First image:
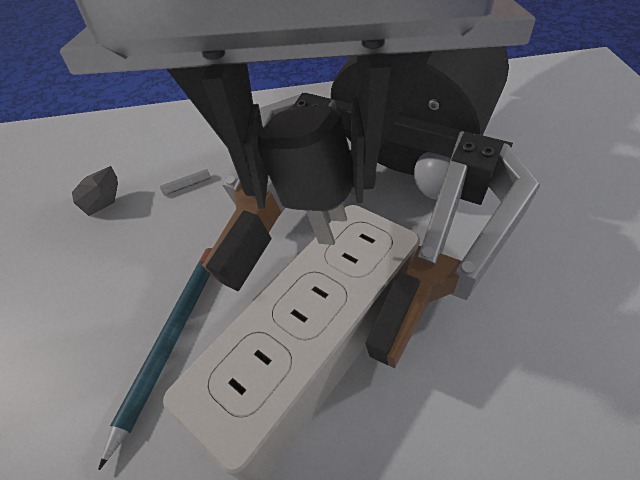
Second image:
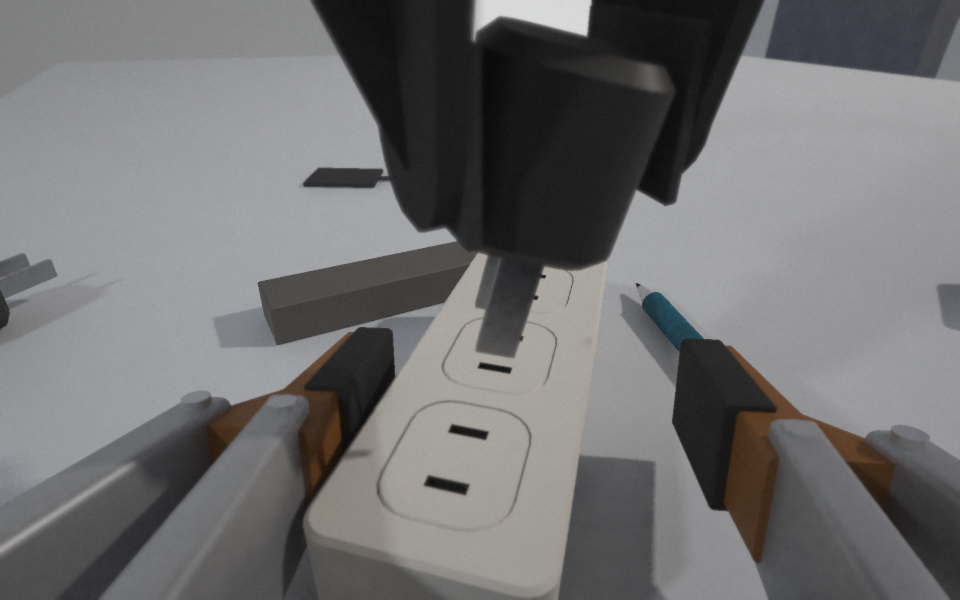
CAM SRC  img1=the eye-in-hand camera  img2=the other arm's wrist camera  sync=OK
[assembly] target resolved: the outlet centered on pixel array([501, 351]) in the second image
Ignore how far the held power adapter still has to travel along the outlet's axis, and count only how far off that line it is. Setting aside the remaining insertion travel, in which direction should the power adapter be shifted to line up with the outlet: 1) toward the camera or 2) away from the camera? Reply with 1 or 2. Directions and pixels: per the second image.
2

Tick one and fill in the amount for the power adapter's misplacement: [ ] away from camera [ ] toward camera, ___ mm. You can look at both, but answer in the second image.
Toward camera, 22 mm

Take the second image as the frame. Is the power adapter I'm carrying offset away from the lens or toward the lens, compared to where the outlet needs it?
It's offset toward the lens.

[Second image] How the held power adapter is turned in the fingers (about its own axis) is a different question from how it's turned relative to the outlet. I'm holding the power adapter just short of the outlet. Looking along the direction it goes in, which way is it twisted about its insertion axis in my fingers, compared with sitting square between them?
Clockwise

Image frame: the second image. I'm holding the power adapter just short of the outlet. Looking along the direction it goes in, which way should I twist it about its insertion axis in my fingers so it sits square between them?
Counterclockwise

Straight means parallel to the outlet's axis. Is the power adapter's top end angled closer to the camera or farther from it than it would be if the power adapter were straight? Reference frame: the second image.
It's angled closer to the camera.

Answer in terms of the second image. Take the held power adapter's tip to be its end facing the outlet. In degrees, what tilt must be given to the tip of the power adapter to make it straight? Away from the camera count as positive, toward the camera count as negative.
-2°

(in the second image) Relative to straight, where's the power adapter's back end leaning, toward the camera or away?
It's leaning toward the camera.

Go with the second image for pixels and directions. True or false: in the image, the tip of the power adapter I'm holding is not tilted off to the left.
False

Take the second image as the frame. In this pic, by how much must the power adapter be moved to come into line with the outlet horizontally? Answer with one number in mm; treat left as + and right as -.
-2 mm

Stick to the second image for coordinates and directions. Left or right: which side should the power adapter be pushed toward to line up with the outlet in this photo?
right

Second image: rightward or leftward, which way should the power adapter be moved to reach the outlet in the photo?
rightward

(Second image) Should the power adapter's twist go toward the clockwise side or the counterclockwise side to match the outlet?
clockwise
